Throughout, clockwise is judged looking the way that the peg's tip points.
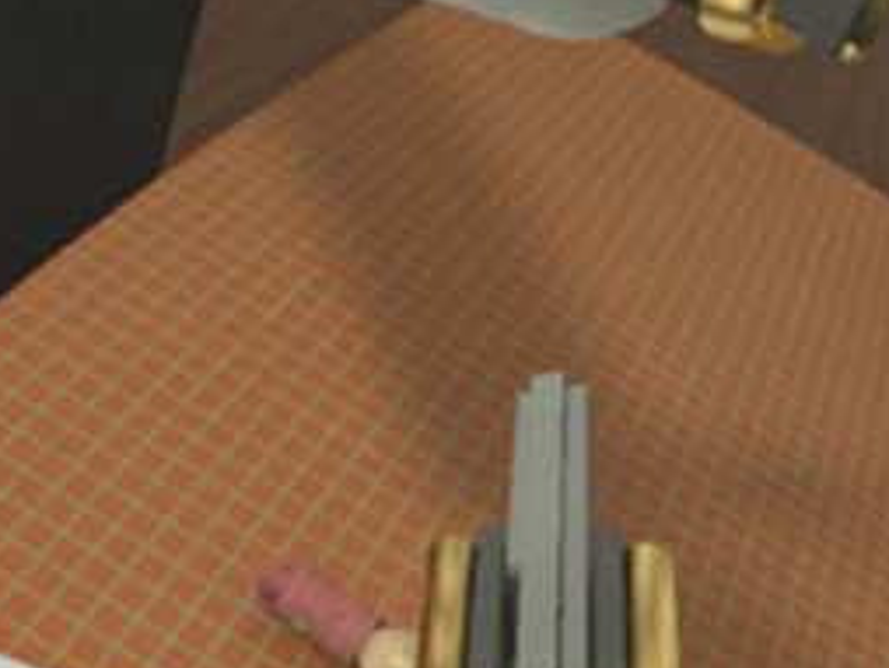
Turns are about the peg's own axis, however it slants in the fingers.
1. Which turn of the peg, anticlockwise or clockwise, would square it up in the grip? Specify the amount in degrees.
clockwise, 14°
